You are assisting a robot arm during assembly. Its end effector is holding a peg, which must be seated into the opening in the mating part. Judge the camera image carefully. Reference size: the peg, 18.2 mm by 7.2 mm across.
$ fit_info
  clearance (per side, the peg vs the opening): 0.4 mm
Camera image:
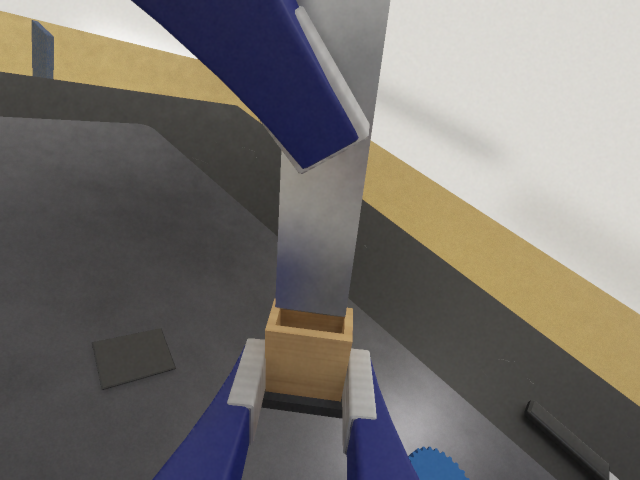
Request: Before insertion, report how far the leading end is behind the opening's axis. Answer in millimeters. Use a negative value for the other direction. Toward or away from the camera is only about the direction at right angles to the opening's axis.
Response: -2.5
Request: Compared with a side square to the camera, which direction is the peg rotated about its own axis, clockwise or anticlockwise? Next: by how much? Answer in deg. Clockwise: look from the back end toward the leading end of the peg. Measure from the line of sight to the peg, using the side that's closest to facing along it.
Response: clockwise, 4°
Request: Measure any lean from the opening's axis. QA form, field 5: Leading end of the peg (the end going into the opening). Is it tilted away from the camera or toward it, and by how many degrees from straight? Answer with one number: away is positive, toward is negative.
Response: -9°
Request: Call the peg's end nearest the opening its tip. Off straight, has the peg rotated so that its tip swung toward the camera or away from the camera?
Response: Toward the camera
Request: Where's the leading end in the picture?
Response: (311, 307)
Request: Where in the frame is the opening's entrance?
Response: (311, 318)
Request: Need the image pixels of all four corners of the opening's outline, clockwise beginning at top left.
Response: (280, 304), (344, 313), (344, 333), (275, 325)
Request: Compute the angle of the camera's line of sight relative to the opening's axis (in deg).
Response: 44°
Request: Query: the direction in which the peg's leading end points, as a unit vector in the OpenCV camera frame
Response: [-0.09, 0.91, 0.41]
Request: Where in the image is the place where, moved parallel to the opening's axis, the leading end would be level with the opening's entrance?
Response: (309, 325)
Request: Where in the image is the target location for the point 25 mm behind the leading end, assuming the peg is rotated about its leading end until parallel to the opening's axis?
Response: (319, 227)
